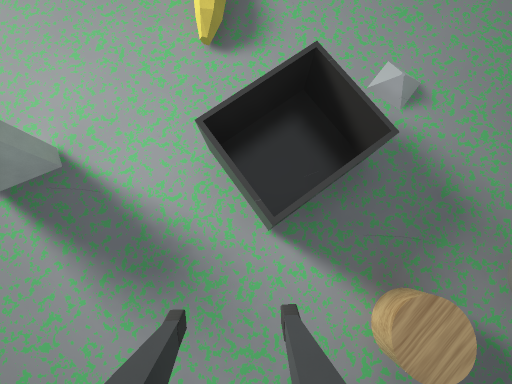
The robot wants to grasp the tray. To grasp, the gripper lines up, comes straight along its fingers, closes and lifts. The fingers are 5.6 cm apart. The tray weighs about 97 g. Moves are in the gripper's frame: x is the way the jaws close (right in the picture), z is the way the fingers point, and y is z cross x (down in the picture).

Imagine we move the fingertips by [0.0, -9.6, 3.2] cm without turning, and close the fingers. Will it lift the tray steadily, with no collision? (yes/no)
no

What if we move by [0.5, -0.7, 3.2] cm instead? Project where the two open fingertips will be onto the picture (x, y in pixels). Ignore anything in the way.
[204, 280] and [283, 277]

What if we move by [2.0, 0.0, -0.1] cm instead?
[219, 318] and [314, 313]
